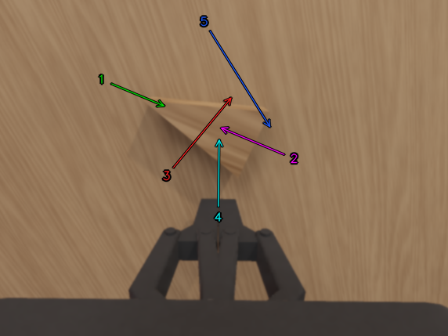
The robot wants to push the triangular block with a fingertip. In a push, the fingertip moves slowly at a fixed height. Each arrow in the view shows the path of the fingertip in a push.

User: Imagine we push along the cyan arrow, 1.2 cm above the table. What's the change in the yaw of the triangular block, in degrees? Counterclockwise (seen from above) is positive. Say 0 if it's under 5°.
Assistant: 33
